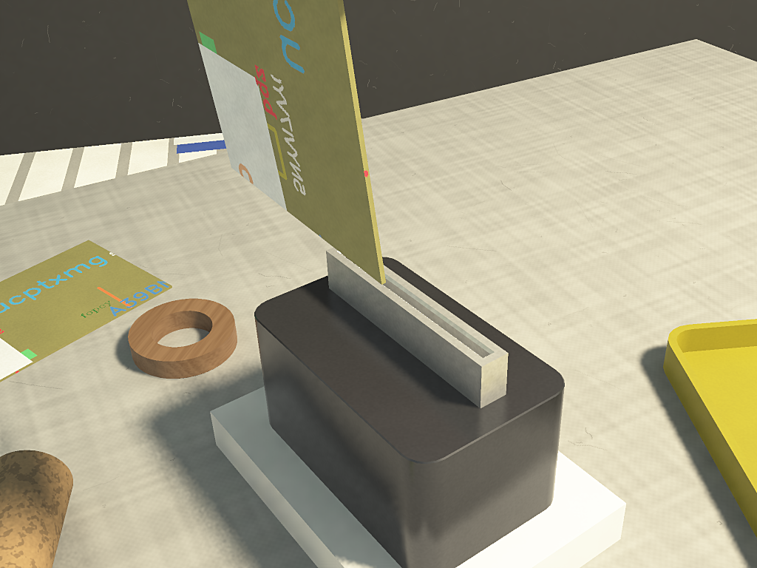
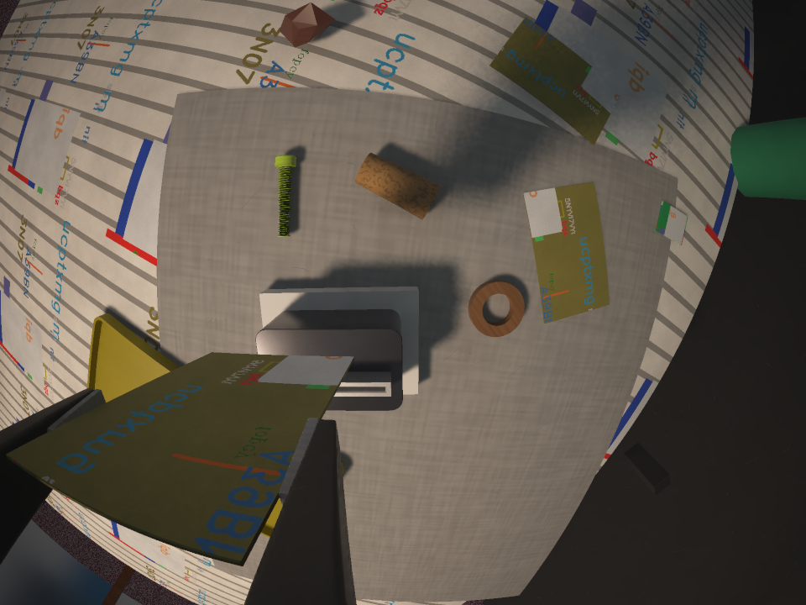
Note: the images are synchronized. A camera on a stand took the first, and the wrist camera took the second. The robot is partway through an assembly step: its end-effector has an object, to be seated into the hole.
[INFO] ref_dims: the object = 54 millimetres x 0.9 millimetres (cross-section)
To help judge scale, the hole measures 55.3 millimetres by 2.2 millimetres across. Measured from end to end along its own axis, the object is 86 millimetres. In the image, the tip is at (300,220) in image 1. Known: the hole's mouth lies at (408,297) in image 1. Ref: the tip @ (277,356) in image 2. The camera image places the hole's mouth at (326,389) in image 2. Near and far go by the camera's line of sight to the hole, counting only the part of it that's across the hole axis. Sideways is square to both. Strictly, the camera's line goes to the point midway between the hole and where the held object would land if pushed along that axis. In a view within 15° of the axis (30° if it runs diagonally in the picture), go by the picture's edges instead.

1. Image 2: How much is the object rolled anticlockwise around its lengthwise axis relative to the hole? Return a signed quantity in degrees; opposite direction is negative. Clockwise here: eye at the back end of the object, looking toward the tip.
0

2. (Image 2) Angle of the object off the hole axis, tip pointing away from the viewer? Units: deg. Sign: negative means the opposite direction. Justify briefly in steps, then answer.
Tip at (277,356)
50 mm back along its center line: (199,413)
If it were straight, that would be at (212,439)
The difference has a component of 14.5 px toward the viewer
At about 3.17 px/mm, that's 14.5 / 3.17 = 4.6 mm
Its back end leans asin(4.6 / 50) = 5° that way, so its tip points away from the viewer
So: 5

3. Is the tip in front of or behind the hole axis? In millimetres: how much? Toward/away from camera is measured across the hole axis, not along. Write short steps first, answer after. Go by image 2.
Image 2: tip at (277,356), hole at (326,389)
Image 1: tip at (300,220), hole at (408,297)
Let g be the gap along the axis, d the offset away from image 2's camera, and s the offset to the right in image 2
s ≈ -23.3 mm
In image 2 it looks -4.2 mm out along the axis: 0.5 g + 0.86 d + 0.12 s = -4.2
In image 1 it looks 15.3 mm out along the axis: 0.82 g + 0.05 d + 0.56 s = 15.3
Solving: g = 35.9 mm, d = -22.5 mm
So: In front, 22.5 mm

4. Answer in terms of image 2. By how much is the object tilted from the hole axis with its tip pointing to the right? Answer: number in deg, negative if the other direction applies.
6

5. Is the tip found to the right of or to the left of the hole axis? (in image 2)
Left

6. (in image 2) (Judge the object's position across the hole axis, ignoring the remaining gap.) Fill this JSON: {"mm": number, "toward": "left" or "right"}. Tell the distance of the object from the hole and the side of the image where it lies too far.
{"mm": 23.3, "toward": "left"}
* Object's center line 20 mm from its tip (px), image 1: (281,128)
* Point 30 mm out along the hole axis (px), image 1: (406,183)
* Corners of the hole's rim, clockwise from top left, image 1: (340,251), (347,248), (489,351), (482,355)
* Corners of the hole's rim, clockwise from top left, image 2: (271,385), (384,387), (384,391), (271,389)
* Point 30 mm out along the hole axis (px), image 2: (313,424)
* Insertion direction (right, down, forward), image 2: [-0.03, -0.23, 0.97]
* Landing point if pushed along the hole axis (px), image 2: (302,325)
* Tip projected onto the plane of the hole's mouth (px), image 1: (315,365)

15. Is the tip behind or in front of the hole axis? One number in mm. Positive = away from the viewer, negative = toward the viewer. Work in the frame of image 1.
-23.8
